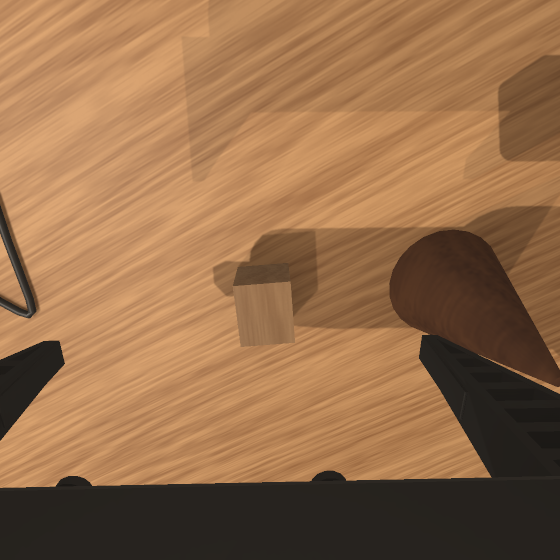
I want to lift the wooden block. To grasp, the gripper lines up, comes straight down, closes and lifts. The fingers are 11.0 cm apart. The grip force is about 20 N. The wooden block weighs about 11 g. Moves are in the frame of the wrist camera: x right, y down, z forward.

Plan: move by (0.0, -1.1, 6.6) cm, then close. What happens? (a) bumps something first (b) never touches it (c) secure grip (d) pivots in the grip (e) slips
c
